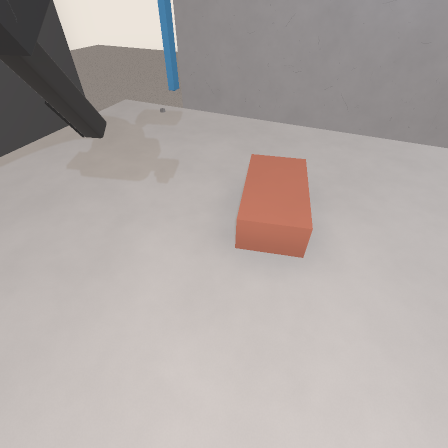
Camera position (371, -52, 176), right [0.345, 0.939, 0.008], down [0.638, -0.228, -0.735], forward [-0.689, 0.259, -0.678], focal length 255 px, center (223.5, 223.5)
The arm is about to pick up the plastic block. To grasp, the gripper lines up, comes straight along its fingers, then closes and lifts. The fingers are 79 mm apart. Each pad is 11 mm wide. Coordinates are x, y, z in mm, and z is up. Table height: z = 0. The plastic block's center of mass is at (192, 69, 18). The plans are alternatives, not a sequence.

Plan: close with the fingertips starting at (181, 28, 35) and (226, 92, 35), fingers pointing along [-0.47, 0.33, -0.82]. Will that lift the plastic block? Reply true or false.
true

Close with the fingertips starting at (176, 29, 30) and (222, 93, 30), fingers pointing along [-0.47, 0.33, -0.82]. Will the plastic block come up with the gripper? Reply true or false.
true

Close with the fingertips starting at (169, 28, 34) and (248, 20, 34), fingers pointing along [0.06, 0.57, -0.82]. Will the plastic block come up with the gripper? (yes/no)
no

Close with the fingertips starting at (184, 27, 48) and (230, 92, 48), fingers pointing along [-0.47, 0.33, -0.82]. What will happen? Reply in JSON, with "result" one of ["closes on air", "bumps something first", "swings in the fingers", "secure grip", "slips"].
{"result": "closes on air"}

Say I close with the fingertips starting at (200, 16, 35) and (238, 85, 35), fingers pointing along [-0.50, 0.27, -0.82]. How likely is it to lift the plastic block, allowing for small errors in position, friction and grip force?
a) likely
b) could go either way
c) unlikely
b

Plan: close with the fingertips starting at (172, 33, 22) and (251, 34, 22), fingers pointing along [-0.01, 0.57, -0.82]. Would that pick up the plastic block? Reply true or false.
false

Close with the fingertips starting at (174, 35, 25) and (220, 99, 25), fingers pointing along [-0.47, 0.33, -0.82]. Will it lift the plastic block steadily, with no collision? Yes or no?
Yes

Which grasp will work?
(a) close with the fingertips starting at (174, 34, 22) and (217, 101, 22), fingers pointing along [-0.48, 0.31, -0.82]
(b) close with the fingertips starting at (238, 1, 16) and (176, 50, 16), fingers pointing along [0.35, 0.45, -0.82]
(a)

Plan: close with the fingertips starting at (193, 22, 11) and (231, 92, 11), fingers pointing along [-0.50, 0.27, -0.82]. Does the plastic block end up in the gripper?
Yes

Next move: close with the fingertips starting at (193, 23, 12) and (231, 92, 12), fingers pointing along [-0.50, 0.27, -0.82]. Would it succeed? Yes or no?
Yes
